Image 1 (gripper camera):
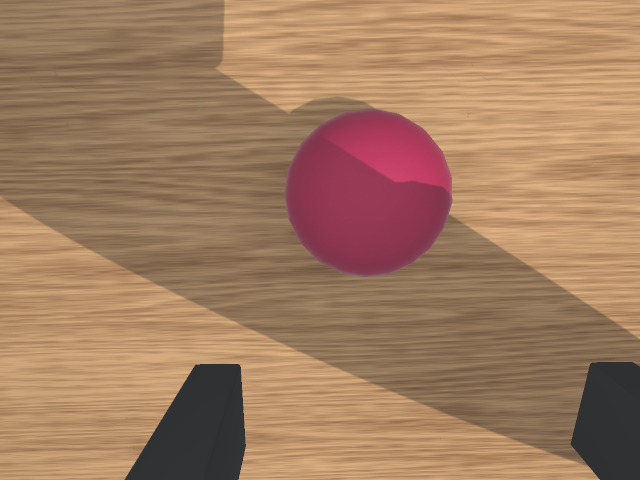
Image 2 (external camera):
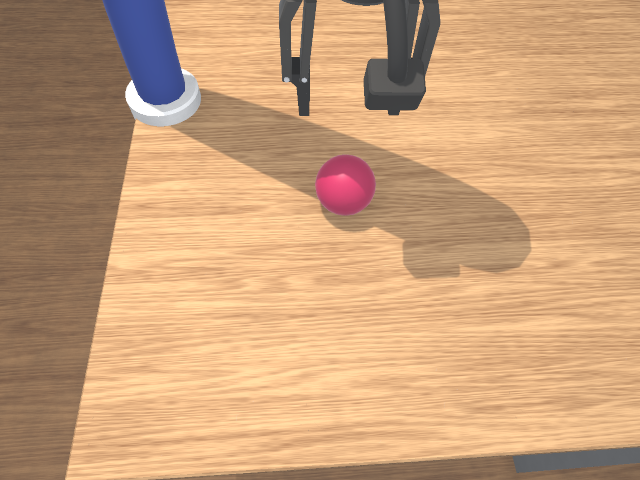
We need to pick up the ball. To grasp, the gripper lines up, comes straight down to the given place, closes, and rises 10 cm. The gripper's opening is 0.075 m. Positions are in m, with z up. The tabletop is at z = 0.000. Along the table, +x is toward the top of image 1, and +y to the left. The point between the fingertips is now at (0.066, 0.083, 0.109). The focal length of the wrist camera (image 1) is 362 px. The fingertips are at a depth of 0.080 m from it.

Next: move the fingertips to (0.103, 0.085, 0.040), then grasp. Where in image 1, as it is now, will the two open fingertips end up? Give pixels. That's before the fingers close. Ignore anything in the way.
(267, 193) and (466, 193)

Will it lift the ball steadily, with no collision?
Yes

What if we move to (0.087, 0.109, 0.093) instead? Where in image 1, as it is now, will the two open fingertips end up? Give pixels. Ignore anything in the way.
(146, 290) and (449, 290)

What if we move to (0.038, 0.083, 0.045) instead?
(276, 351) and (458, 350)

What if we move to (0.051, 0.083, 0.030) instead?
(279, 306) and (447, 306)

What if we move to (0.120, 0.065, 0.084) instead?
(325, 149) and (626, 151)

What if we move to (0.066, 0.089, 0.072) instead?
(247, 323) and (479, 322)
